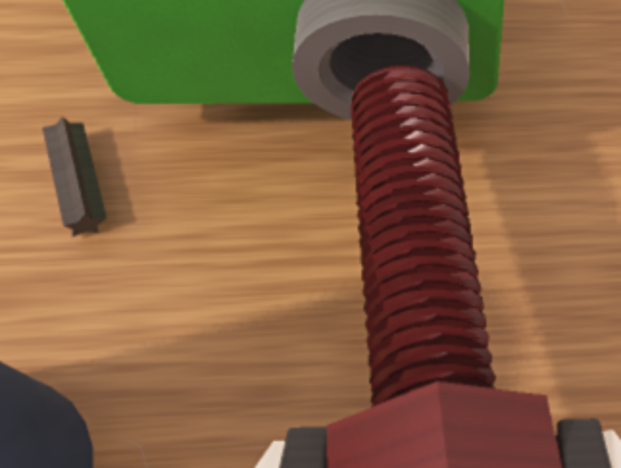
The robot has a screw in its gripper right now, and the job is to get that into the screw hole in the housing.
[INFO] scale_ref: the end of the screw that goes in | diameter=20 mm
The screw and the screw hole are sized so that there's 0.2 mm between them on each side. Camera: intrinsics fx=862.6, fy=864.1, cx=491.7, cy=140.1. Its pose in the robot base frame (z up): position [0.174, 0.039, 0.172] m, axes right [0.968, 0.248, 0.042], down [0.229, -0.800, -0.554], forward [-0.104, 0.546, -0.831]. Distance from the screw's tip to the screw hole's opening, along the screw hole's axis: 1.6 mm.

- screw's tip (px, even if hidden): (399, 98)
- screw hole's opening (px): (381, 74)
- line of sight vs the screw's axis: 46 degrees
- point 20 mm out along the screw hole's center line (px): (378, 160)
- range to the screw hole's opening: 17.1 cm
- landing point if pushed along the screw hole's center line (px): (399, 91)
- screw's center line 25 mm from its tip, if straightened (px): (397, 207)

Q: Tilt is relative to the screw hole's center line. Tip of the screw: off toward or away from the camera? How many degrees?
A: Away, 8°

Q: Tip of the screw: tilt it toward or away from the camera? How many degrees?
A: Toward, 8°

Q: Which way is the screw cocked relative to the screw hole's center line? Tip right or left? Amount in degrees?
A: 6 degrees left

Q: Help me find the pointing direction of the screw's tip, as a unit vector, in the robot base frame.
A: [-0.39, 0.91, -0.12]

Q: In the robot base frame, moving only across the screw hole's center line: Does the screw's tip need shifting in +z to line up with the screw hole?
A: yes

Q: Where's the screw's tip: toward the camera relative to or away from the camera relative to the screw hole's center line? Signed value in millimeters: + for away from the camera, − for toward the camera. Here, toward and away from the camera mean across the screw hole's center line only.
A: 5.5

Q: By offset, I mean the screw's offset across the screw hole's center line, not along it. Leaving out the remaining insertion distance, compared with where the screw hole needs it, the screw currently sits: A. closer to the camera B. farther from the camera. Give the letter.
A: B

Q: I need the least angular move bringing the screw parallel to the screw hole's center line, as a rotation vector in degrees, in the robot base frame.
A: [7, 2, -6]

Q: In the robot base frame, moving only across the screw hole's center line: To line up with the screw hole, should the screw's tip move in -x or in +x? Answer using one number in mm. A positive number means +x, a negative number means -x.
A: -3.1
